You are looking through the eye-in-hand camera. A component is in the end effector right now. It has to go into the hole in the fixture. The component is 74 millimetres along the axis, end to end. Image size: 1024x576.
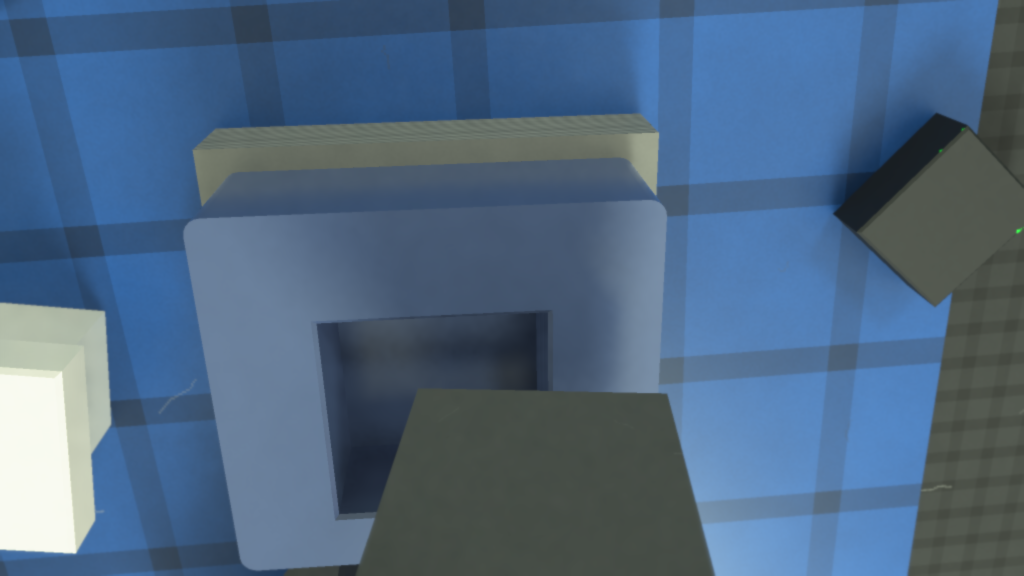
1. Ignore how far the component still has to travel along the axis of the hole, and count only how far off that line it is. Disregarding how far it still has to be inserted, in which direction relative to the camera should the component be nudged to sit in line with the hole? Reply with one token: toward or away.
toward

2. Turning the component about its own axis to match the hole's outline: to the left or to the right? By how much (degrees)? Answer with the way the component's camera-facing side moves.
1° left

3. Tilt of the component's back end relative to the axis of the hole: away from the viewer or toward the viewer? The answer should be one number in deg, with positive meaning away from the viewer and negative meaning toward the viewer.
-4

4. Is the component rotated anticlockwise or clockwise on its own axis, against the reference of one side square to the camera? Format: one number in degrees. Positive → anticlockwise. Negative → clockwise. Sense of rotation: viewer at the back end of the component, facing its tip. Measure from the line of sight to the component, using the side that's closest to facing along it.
1

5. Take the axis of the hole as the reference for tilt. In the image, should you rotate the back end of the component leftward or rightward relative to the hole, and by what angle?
Rightward, 6°

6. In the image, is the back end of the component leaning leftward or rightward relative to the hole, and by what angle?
Leftward, 6°

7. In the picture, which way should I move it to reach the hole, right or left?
left

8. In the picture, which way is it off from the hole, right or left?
right
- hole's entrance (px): (439, 419)
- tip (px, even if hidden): (540, 494)
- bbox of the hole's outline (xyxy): [315, 314, 549, 516]
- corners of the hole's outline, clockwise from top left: (315, 325), (548, 314), (549, 504), (338, 516)
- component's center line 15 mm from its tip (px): (539, 546)
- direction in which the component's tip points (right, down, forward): [0.05, -0.34, 0.94]
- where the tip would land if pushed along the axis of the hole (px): (532, 442)
